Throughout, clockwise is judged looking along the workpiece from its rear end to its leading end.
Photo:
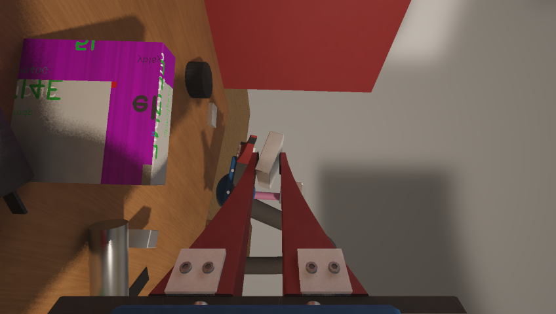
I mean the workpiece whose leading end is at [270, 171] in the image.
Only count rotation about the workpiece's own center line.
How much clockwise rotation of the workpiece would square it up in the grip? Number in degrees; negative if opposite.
-19.0
